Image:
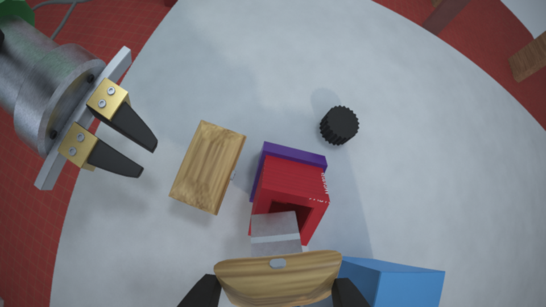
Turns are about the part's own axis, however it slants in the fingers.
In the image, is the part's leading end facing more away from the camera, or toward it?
away
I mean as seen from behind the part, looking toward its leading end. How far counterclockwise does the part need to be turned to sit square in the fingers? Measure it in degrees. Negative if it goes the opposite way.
-4.2
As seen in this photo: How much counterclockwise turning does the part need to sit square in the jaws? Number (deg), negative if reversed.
-4.2
